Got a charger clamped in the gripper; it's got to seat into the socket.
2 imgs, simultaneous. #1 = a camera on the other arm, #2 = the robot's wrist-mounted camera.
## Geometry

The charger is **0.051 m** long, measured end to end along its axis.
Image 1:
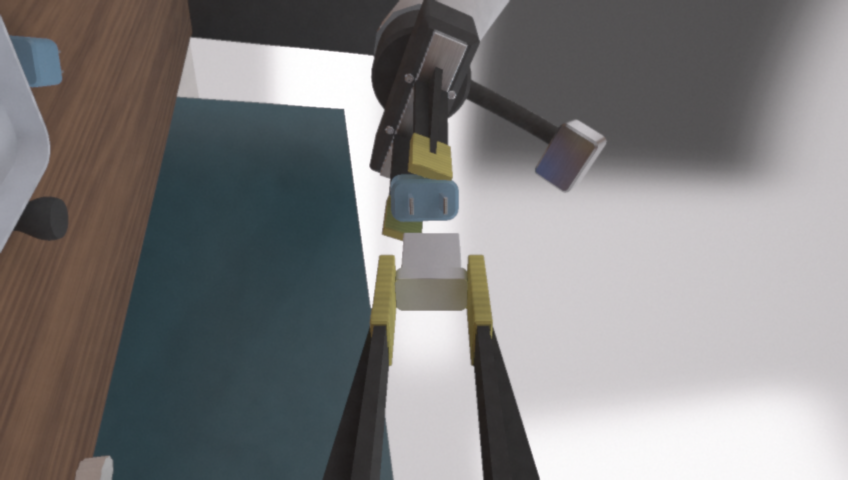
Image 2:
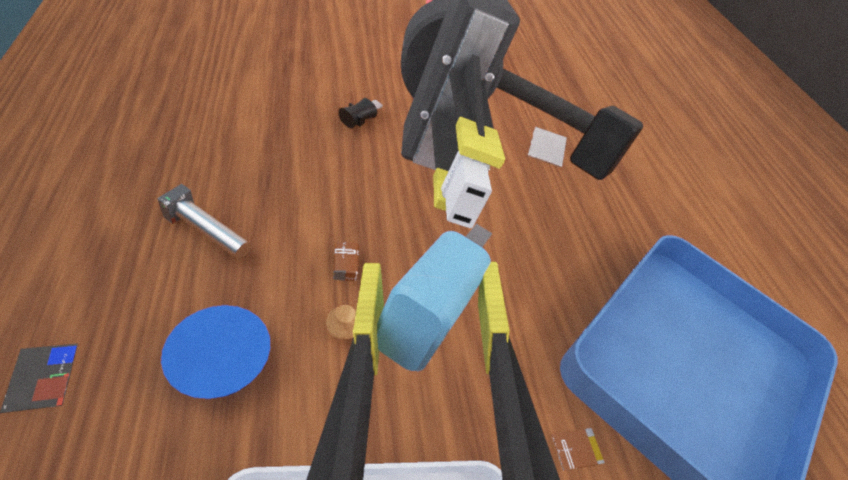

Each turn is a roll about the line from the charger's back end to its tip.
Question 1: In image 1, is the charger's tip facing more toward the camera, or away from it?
Toward
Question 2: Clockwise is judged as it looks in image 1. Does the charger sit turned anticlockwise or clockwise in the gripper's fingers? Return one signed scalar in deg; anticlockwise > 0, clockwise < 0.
+22
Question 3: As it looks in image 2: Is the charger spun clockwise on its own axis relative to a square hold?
Yes
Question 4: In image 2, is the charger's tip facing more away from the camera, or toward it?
Away
